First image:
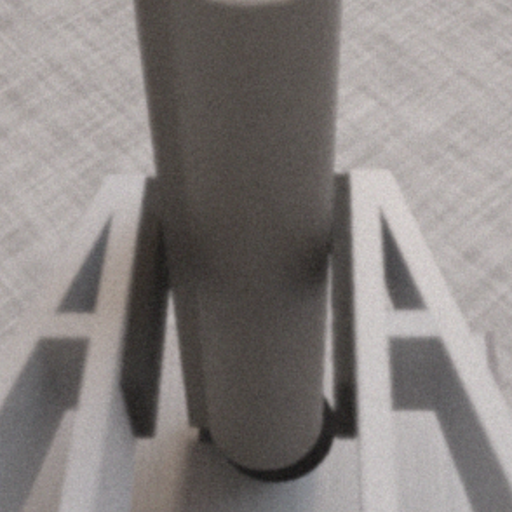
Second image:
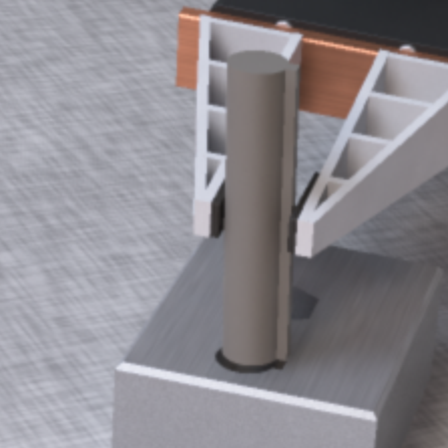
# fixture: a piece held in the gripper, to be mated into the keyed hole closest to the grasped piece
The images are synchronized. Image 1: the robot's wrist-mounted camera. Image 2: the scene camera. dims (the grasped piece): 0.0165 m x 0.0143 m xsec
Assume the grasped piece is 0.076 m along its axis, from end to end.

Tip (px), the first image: [264, 416]
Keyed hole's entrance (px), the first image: [276, 426]
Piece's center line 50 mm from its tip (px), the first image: [257, 159]
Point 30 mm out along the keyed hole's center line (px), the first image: [261, 293]
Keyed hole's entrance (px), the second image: [246, 358]
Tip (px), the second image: [251, 351]
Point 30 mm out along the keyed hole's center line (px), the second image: [254, 250]
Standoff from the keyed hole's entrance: 2.3 mm
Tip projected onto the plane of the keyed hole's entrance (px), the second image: [250, 359]
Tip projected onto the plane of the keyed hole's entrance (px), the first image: [266, 424]

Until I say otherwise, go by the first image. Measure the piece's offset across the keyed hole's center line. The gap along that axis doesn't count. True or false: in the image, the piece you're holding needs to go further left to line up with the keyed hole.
False

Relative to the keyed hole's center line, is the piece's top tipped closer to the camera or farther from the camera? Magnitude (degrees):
Closer, 0.4°

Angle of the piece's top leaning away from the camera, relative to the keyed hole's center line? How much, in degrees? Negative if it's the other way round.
-0.4

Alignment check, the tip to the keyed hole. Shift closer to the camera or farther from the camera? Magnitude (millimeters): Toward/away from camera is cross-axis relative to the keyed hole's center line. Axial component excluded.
Closer, 0.4 mm

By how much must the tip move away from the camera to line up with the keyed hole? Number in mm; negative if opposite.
-0.4

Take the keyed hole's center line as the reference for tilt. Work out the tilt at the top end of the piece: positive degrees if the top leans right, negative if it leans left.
+2.6°

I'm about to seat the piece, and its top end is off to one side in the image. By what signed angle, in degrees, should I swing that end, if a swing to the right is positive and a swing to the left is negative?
-2.6°

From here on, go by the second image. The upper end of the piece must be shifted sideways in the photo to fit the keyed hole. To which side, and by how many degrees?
Right, 2.6°

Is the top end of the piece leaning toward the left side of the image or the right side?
Left side
